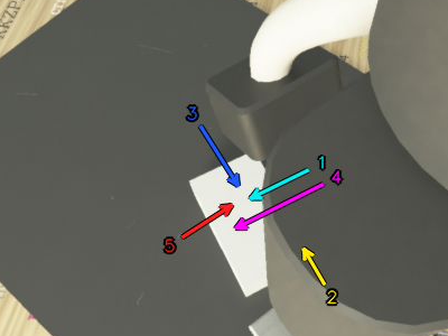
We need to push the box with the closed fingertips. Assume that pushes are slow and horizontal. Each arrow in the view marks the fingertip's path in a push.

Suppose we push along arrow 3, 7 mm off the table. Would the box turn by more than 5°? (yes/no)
no
